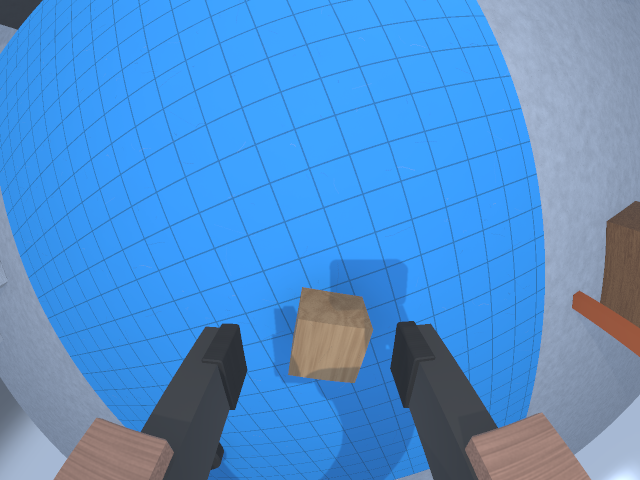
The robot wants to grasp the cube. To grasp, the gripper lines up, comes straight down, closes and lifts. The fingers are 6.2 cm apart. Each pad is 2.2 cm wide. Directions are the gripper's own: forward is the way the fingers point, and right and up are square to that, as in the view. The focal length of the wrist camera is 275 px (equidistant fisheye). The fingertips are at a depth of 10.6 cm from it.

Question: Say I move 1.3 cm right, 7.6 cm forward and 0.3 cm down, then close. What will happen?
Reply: A finger catches its edge, and pushes it aside.

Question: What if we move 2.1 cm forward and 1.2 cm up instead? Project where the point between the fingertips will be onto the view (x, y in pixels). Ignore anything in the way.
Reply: (317, 301)

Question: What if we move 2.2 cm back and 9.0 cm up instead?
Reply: (314, 91)
